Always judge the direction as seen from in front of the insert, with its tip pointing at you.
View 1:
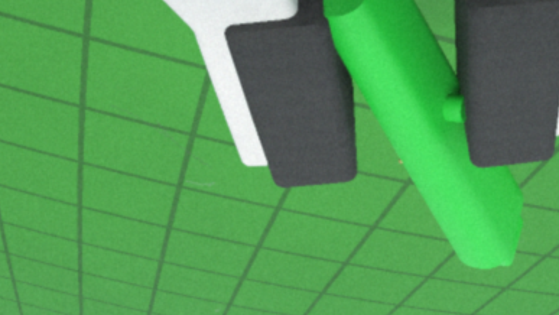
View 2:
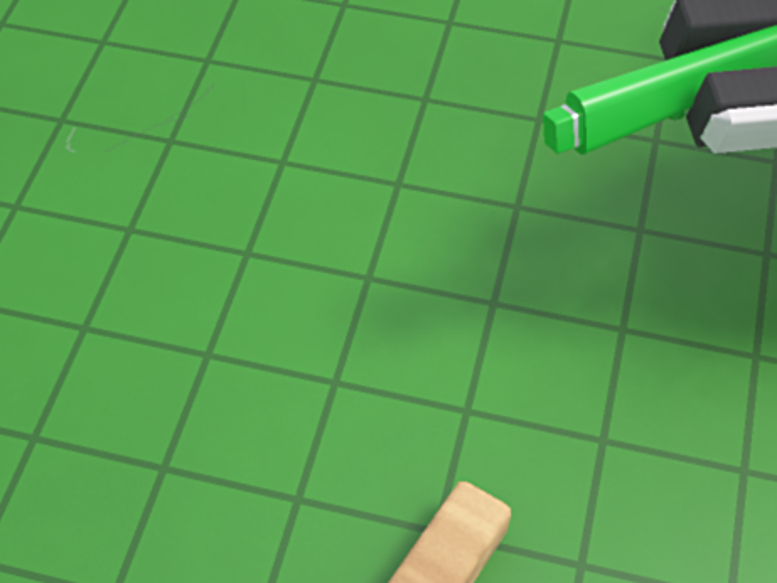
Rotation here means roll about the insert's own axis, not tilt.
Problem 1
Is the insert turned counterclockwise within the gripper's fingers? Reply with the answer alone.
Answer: Yes
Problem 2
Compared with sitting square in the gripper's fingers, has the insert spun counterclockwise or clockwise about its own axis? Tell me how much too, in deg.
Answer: Counterclockwise, 24 deg
